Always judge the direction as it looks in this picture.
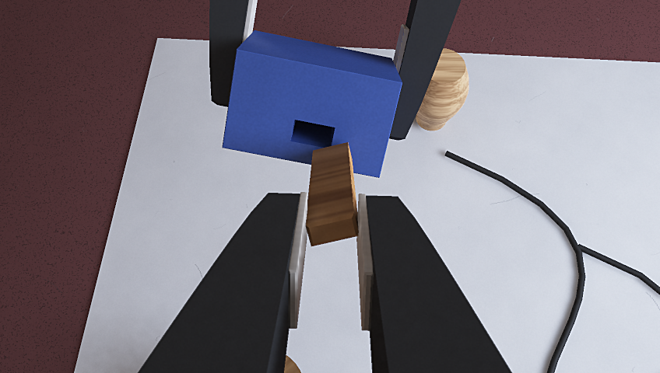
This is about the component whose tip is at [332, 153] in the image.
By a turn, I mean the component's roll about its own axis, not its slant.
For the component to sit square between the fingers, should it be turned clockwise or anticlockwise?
Clockwise
